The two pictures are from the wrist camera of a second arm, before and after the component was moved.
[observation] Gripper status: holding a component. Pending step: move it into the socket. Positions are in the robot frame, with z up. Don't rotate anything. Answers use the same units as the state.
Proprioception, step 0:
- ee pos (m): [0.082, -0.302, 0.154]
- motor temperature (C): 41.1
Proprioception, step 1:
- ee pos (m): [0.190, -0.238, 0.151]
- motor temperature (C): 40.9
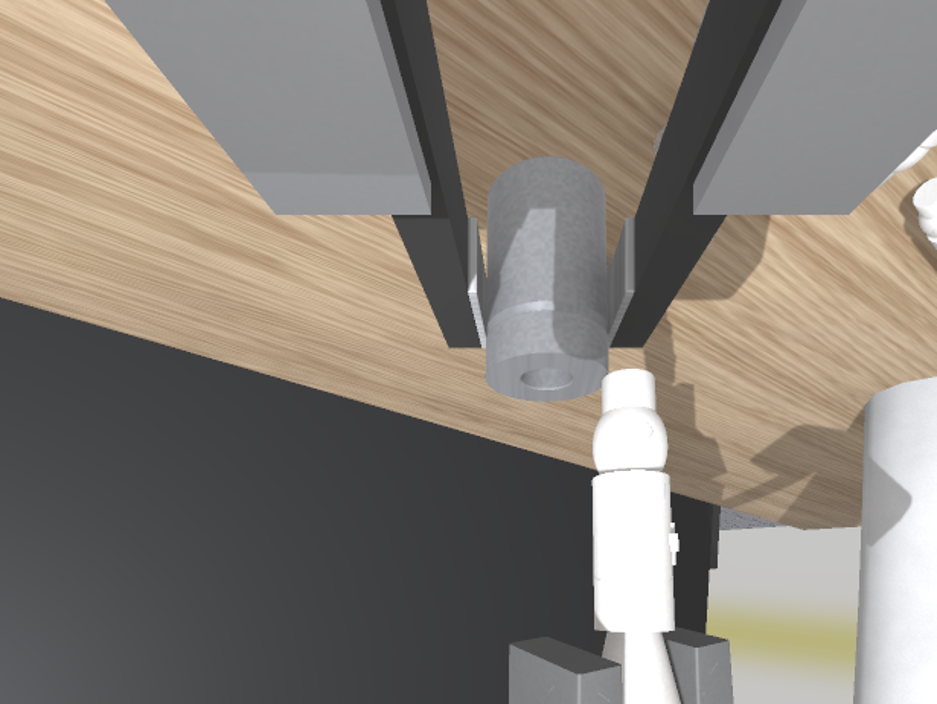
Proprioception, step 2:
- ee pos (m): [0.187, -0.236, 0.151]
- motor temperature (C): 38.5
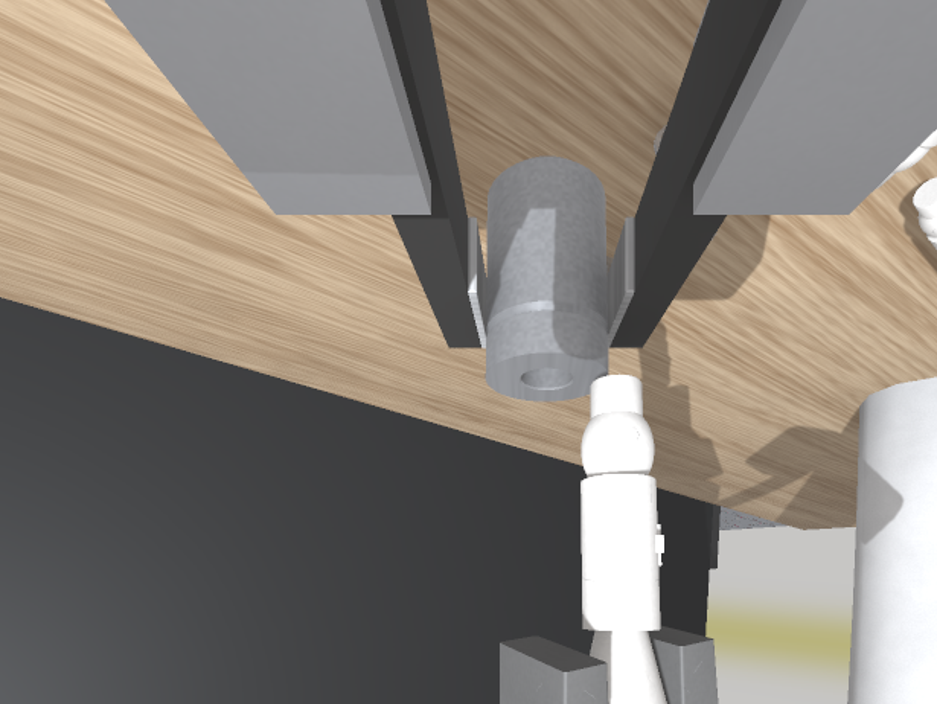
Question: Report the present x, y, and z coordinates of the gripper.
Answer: [0.187, -0.236, 0.151]

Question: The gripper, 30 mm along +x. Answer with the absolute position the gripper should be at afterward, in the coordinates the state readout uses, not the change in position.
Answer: [0.217, -0.236, 0.151]
